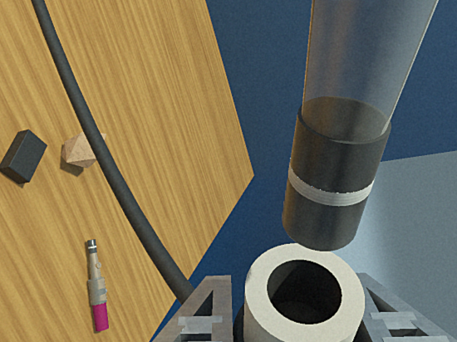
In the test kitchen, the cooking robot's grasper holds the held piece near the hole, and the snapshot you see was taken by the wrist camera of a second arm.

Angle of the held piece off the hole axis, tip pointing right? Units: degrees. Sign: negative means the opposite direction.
-1
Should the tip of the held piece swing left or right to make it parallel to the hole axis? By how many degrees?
1° right
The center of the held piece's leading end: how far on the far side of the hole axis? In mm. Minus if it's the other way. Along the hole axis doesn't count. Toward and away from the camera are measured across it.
1.6
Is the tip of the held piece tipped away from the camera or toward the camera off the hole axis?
Toward
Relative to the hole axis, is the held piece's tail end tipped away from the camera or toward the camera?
Away
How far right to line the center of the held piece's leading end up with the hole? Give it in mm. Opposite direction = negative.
0.0
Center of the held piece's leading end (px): (318, 224)
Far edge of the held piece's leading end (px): (323, 200)
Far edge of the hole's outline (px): (310, 260)
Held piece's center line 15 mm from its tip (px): (350, 88)
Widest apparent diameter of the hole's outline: 77 px
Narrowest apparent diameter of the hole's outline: 63 px
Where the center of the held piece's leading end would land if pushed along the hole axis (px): (306, 278)
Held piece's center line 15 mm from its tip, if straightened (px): (346, 91)
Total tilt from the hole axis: 2°
